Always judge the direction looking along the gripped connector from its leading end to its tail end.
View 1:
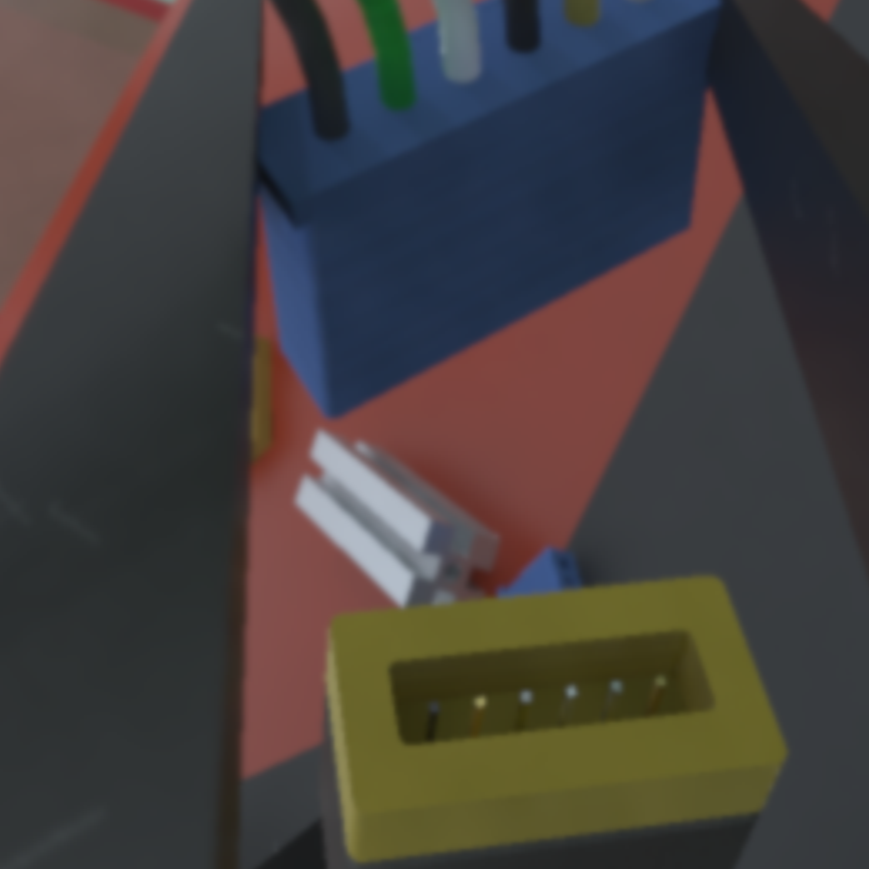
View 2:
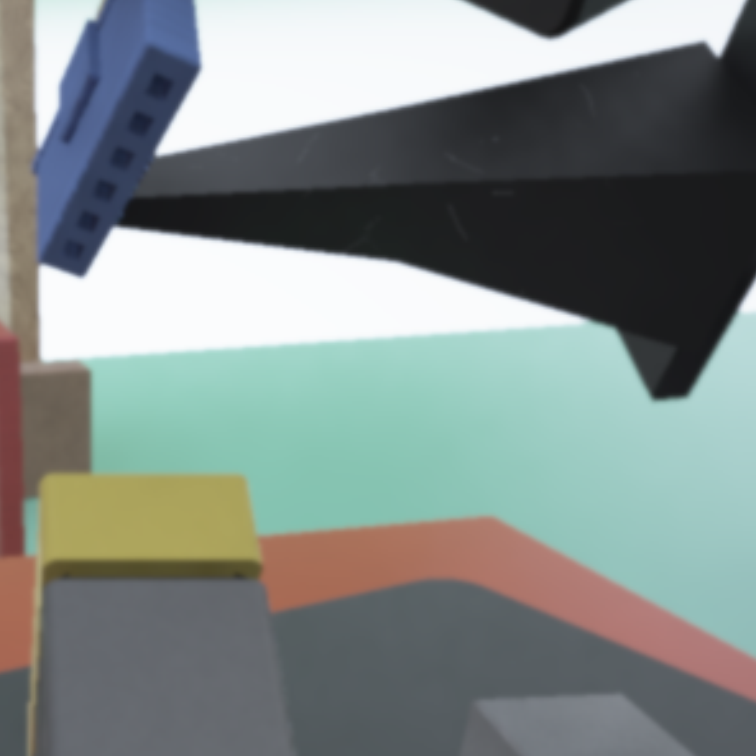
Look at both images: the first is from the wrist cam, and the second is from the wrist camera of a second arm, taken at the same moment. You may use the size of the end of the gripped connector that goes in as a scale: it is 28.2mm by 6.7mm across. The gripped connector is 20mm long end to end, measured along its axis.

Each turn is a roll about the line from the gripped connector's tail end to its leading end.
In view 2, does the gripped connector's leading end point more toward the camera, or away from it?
Toward
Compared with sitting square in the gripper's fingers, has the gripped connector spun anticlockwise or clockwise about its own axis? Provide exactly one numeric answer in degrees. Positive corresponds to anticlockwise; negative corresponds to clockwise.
-28
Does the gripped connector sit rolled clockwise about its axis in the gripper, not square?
Yes
